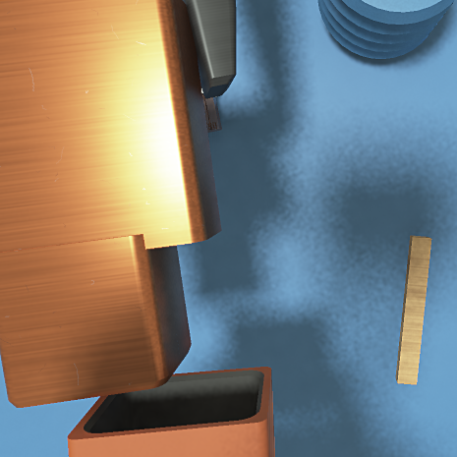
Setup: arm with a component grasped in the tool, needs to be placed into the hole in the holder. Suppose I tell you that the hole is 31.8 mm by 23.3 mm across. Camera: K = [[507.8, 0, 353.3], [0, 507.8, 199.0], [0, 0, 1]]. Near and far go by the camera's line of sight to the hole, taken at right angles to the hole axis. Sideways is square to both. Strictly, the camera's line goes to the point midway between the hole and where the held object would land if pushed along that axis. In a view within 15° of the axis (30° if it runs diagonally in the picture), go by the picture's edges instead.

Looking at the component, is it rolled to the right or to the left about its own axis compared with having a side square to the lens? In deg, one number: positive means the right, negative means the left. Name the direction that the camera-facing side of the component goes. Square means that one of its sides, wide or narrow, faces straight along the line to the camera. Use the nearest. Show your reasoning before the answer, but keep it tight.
Across its tip, its midline runs from (39, 386) to (178, 366)
Square to the camera, that would run from (29, 398) to (180, 356)
So it's rolled about 25° to the left
Answer: -25

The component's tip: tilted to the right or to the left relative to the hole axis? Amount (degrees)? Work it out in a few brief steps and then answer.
Tip at (109, 376)
50 mm back along its center line: (72, 143)
If it were straight, that would be at (95, 142)
The difference has a component of 23.4 px to the left
At about 5.41 px/mm, that's 23.4 / 5.41 = 4.3 mm
Its rear end leans asin(4.3 / 50) = 5° that way, so its tip points to the right
Answer: right, 5°

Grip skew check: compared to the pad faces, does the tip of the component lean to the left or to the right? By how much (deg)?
left, 8°

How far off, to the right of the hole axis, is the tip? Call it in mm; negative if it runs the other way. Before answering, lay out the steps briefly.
Tip at (109, 376), hole at (183, 397)
Gap along the axis ≈ 5.5 mm
Pushed straight in, it lands at (111, 400)
Its miss has a component of 72.7 px to the left
Scale that way ≈ 5.09 px/mm
Offset = 72.7 / 5.09 = 14.3 mm
Answer: -14.3

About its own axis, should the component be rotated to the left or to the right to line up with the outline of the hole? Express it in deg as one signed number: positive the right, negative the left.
4

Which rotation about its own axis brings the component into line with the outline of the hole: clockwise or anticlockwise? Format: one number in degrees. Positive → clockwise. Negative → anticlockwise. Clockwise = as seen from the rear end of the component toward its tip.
-4

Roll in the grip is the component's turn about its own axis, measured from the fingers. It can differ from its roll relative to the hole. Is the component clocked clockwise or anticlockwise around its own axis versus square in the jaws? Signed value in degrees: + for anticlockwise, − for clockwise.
-19

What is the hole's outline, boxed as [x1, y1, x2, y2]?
[83, 370, 260, 432]

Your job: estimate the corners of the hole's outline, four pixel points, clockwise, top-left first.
(123, 382), (260, 370), (254, 416), (83, 432)

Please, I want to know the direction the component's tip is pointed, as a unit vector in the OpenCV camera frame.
[0.12, 0.99, 0.07]

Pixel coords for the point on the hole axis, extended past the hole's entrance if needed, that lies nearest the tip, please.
(181, 373)
